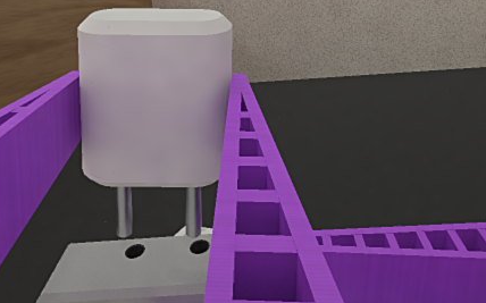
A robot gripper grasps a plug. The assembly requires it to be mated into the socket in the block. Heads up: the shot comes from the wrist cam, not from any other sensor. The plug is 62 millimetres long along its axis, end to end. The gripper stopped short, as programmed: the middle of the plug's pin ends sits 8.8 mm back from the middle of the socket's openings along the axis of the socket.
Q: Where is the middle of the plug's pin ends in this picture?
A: [159, 233]

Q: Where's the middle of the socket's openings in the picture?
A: [167, 249]

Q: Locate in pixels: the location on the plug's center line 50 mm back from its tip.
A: [156, 58]

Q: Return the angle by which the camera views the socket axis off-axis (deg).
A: 54°

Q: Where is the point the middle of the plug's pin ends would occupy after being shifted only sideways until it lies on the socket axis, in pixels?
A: [163, 220]

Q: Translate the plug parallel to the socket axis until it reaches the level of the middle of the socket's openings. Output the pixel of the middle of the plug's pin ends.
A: [163, 262]

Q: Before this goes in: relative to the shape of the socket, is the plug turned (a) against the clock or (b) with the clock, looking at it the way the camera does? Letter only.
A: a

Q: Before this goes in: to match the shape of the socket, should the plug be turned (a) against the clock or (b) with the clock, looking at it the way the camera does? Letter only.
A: b

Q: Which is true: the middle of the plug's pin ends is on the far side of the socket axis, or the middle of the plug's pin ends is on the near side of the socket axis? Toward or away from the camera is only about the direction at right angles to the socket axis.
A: near side

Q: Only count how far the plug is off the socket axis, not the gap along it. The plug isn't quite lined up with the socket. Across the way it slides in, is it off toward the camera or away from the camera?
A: toward

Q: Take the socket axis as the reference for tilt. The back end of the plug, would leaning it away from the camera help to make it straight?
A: Yes

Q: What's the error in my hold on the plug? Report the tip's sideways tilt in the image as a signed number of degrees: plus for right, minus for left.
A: -6°

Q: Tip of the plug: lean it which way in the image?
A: Right

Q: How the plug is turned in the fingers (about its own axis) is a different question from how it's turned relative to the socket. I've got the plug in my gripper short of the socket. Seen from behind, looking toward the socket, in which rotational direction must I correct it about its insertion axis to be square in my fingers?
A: Clockwise

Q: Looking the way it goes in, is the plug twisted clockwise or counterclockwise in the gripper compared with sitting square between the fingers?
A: It's twisted counterclockwise in the gripper.

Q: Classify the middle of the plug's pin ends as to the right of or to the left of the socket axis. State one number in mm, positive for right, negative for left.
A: -1.7

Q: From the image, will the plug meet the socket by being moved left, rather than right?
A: No

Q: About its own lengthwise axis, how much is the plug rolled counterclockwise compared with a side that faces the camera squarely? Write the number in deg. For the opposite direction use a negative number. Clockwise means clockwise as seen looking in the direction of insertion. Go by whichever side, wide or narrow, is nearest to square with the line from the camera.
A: -9

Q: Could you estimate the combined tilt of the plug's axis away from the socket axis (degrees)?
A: 7°
